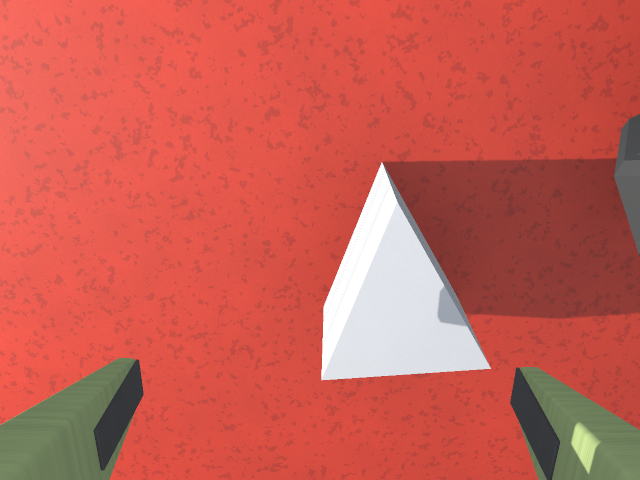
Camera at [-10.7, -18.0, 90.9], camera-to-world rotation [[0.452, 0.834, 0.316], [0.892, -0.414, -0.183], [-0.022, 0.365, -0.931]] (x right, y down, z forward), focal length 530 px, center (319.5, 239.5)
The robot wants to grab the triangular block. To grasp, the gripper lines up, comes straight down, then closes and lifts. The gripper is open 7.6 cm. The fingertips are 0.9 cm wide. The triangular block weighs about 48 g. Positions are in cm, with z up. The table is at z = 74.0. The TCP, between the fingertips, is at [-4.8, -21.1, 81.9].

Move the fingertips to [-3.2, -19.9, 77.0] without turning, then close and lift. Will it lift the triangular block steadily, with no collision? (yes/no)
yes

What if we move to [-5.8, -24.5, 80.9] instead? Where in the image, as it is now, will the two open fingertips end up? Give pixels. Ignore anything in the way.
[6, 371] and [338, 379]
